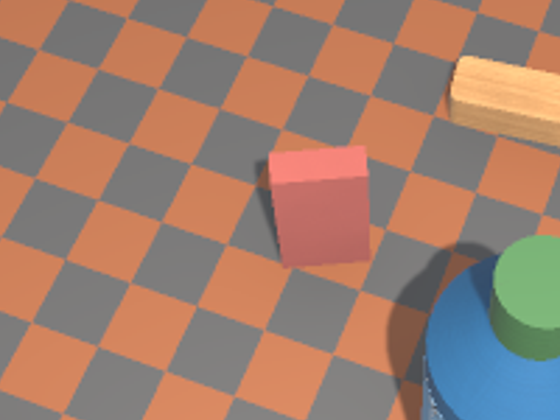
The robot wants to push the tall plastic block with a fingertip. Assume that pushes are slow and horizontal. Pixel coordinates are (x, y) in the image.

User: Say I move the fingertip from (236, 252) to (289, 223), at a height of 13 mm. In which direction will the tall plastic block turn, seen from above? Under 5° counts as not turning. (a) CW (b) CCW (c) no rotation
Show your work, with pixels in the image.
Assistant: In the image, it goes mostly right.
The center of mass is at (322, 209). Projected to the push's height, it's at (324, 235).
The push's line passes above the center of mass.
Pushing right, above the center of mass, turns it clockwise.
Answer: a
